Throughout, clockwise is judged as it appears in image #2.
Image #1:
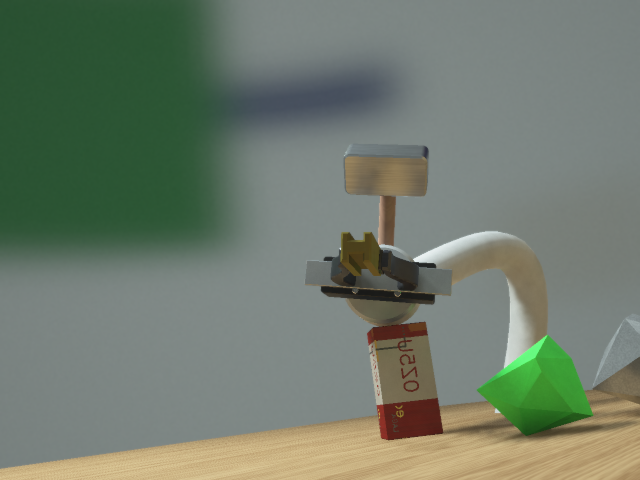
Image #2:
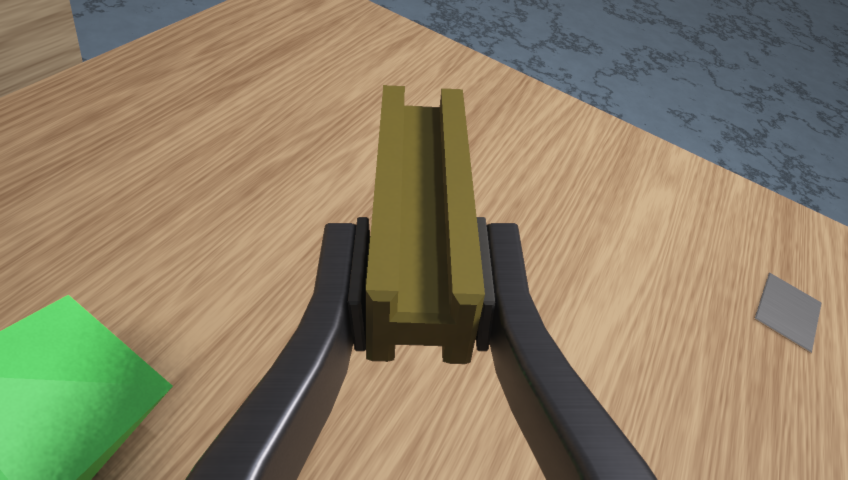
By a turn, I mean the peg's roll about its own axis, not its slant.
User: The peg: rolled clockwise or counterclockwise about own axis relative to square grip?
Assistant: clockwise
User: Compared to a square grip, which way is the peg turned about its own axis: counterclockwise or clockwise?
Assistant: clockwise
